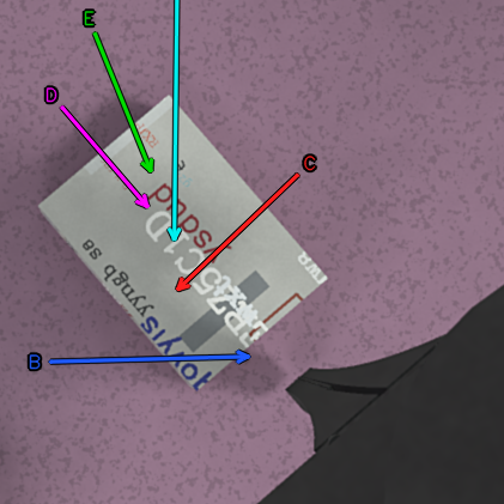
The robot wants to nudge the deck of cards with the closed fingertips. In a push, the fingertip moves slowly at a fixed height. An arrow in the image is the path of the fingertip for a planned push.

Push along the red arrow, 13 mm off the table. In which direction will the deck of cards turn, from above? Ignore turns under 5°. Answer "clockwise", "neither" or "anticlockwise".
clockwise
